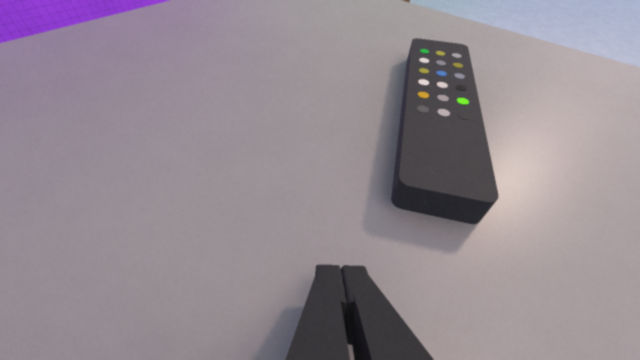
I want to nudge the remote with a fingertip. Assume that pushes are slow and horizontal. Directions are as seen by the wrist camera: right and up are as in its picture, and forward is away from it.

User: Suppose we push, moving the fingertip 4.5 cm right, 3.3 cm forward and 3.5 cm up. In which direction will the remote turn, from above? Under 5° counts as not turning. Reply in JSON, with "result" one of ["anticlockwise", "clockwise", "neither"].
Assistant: {"result": "neither"}

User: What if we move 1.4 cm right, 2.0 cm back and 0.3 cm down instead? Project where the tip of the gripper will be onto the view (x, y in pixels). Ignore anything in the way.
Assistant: (388, 314)

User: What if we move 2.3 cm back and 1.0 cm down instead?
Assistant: (345, 343)

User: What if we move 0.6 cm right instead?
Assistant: (356, 282)

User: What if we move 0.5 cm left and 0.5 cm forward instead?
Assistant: (325, 278)
